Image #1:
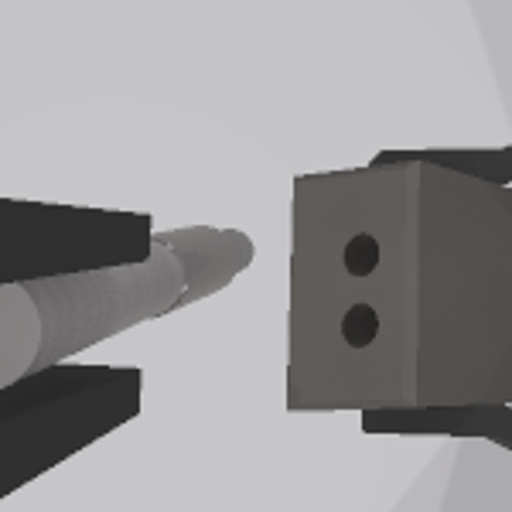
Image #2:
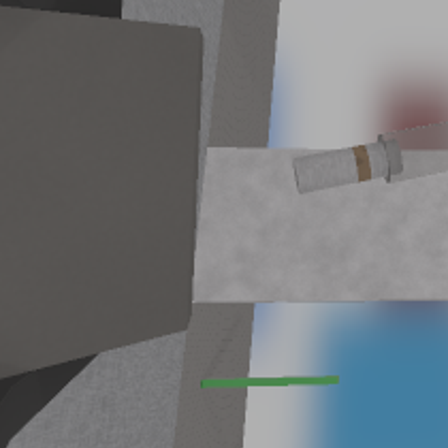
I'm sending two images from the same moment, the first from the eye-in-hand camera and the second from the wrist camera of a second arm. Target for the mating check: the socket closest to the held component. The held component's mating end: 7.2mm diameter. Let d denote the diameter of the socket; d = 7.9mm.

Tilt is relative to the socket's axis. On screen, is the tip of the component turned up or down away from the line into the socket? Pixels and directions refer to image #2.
down
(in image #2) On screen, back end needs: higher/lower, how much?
Lower, 6°
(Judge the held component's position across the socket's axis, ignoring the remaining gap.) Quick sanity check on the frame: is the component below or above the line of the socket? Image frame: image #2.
Above
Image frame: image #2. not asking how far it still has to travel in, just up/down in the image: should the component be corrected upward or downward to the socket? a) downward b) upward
a
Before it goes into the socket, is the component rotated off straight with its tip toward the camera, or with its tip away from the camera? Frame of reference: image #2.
It's rotated with its tip away from the camera.
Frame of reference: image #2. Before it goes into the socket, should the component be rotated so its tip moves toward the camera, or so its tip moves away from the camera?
It should be rotated so its tip moves toward the camera.
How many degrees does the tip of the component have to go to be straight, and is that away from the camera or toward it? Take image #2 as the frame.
33°, toward the camera
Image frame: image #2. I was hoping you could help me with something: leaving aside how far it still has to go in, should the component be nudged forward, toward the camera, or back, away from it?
forward
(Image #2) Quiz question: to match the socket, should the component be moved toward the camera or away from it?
Toward it
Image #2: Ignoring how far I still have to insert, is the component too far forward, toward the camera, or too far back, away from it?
It's too far back.
